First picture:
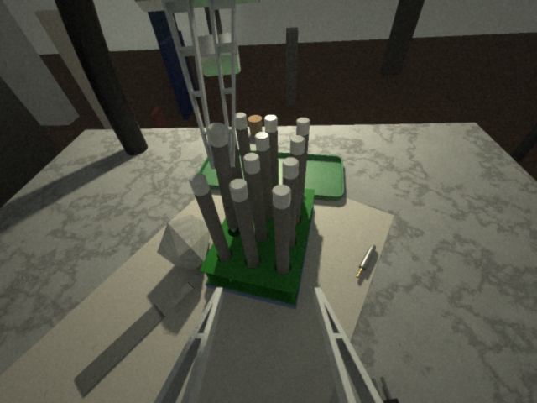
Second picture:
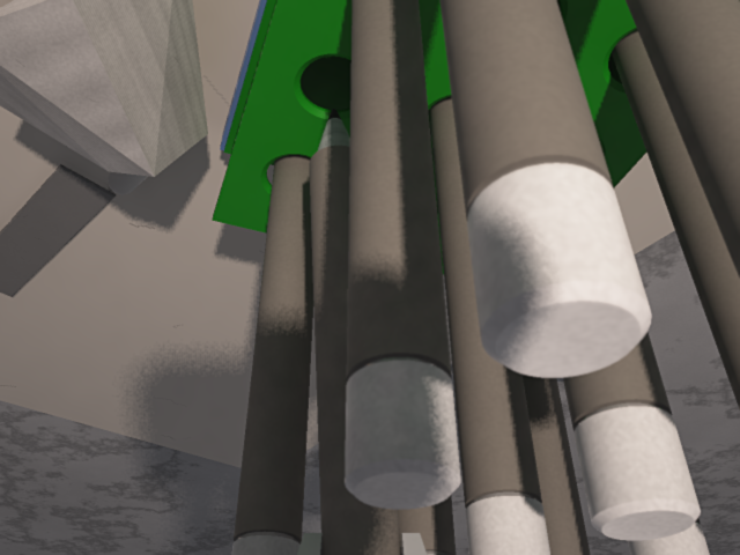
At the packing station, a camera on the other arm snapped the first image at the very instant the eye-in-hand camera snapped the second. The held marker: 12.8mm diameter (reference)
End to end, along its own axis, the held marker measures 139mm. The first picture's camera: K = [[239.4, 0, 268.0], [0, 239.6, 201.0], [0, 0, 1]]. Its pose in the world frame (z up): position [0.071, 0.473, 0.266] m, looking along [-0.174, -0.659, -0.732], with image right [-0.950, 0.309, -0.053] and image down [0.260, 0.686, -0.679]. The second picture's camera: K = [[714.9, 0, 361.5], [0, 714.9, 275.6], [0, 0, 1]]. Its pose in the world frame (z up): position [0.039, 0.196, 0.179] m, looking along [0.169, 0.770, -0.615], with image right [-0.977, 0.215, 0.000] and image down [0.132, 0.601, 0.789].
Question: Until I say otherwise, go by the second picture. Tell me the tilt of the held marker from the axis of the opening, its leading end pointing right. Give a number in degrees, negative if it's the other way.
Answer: -4
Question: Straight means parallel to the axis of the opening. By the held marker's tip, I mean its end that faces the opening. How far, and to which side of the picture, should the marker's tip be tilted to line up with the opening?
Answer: 4° to the right
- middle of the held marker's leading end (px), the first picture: (234,232)
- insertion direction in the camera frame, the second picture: [0.00, -0.79, 0.61]
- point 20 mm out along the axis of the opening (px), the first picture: (232,219)
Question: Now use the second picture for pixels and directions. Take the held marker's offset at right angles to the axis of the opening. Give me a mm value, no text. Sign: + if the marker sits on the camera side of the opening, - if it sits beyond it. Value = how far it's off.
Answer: -4.6
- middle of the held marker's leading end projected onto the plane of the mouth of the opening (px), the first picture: (234,233)
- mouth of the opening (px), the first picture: (234,230)
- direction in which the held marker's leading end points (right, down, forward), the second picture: [-0.07, -0.83, 0.56]
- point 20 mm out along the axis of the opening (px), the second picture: (331,145)
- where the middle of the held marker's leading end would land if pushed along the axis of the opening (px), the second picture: (334,103)
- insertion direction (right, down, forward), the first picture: [0.05, 0.68, 0.73]
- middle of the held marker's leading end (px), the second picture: (334,110)
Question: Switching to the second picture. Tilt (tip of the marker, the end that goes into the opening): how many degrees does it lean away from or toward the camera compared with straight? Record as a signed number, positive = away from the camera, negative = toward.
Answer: -4°
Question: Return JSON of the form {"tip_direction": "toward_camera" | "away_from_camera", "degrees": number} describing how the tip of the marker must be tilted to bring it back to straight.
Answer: {"tip_direction": "away_from_camera", "degrees": 4}
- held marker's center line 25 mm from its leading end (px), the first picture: (232,220)
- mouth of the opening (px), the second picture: (334,88)
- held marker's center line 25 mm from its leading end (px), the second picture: (338,189)
